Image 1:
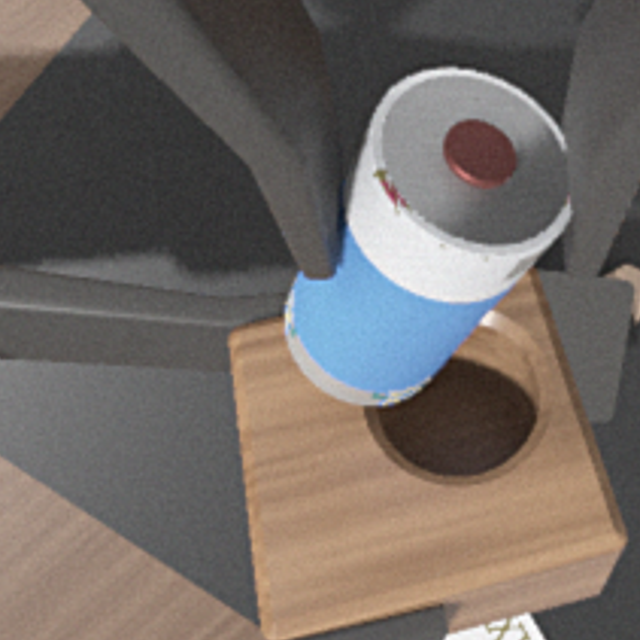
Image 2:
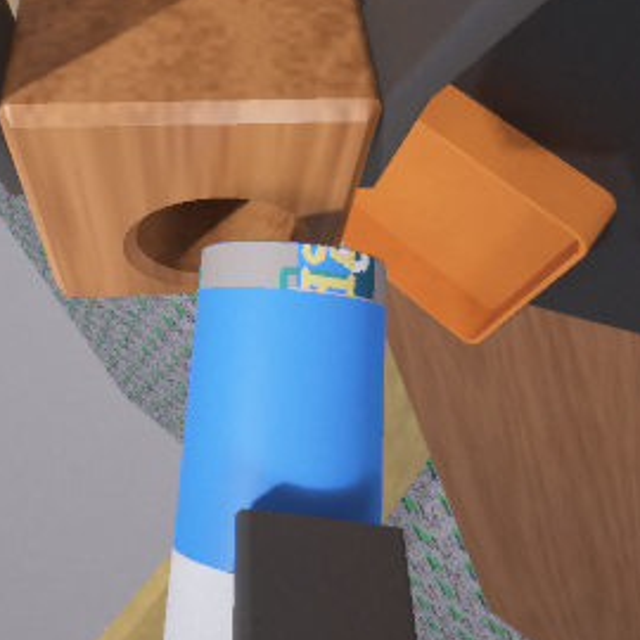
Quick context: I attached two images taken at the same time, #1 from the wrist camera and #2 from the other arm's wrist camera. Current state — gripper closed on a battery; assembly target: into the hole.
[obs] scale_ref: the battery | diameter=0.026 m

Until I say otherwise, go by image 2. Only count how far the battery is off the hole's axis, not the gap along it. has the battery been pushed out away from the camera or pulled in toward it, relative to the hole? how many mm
pulled in toward the camera, 11.5 mm

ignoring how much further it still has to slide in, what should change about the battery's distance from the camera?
make it farther

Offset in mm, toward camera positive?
11.5 mm

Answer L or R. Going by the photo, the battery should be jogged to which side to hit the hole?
L

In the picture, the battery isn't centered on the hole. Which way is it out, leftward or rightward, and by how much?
Rightward, 11.4 mm

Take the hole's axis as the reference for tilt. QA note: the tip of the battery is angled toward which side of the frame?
Right

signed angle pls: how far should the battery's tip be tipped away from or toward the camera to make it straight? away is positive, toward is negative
+18°

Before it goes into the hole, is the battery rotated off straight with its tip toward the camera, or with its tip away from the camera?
It's rotated with its tip toward the camera.
